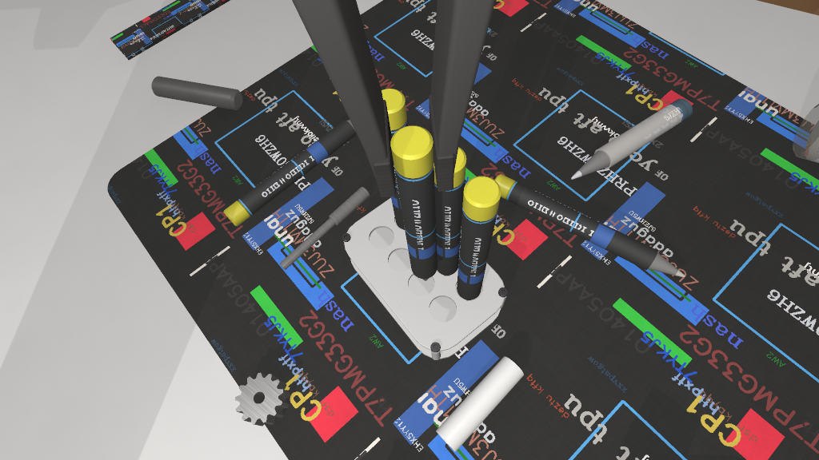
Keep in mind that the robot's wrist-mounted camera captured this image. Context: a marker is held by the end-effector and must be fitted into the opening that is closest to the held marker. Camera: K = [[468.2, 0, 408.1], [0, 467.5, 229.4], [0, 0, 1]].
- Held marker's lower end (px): (425,279)
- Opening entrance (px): (421,283)
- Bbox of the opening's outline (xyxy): [407, 270, 434, 296]
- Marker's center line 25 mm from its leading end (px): (423,262)
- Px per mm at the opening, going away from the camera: 1.7
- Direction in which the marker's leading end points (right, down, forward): [0.07, 0.45, 0.89]
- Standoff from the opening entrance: 6.4 mm
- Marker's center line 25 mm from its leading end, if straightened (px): (423,262)
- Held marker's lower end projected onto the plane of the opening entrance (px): (426,283)
